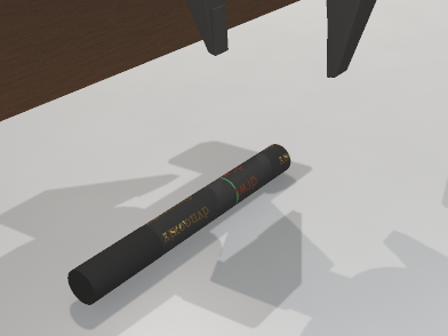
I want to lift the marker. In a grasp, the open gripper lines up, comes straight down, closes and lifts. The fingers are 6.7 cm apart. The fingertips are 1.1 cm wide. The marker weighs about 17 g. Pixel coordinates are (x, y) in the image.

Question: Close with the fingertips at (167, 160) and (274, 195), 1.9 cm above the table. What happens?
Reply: The fingers miss it, and close on air.
